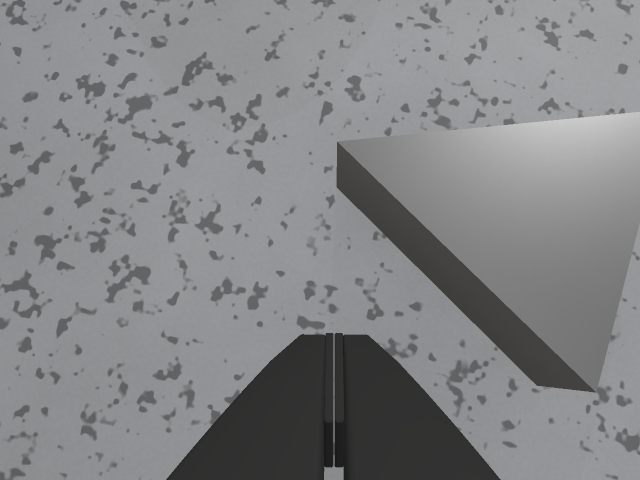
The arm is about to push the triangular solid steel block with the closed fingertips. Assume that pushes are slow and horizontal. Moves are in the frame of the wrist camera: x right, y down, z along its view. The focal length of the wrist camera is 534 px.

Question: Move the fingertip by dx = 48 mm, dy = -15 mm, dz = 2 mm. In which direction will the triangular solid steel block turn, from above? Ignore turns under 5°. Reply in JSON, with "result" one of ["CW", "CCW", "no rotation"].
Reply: {"result": "CCW"}

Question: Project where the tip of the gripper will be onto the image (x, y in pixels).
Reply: (557, 285)

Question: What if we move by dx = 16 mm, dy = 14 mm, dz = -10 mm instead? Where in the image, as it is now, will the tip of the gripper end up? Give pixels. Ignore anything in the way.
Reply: (419, 438)

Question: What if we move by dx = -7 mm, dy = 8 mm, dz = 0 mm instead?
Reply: (300, 394)

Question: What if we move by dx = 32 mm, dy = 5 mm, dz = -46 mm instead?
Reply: (602, 478)

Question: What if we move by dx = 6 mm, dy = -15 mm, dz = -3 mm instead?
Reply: (365, 284)
